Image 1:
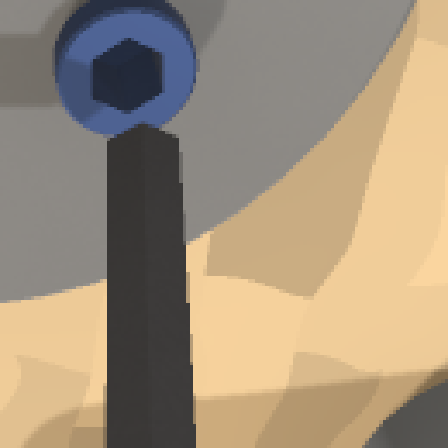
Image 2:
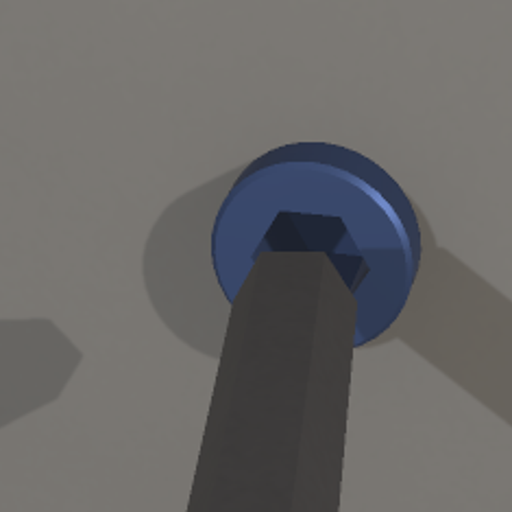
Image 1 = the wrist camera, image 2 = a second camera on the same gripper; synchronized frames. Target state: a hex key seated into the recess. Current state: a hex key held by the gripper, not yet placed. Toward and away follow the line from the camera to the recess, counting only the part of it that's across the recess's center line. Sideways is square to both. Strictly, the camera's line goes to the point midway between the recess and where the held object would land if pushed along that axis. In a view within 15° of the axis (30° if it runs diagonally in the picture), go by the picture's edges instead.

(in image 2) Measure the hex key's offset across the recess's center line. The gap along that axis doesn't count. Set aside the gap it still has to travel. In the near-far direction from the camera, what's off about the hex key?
It's too near the camera.
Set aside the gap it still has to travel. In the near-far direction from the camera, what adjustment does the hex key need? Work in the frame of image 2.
Move it farther from the camera.
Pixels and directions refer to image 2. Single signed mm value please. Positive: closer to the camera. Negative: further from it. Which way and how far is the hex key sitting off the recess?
2.7
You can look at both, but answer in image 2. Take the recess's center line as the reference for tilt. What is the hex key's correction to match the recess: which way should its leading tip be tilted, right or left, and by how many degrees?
Right, 8 degrees
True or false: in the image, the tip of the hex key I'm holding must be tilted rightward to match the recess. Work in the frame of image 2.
True
